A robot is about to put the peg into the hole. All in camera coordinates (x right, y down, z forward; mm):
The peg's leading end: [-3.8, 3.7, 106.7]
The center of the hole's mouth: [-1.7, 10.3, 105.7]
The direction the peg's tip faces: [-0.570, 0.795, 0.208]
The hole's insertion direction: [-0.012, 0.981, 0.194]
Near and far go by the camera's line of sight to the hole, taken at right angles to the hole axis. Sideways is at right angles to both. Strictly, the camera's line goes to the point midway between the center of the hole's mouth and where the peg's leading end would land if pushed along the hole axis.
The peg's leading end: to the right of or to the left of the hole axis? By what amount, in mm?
Left, 2.2 mm
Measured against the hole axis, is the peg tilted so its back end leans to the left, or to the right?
Right
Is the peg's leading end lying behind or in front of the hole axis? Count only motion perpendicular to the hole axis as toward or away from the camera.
Behind
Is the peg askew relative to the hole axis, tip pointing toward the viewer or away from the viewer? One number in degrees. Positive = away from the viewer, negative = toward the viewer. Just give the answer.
4
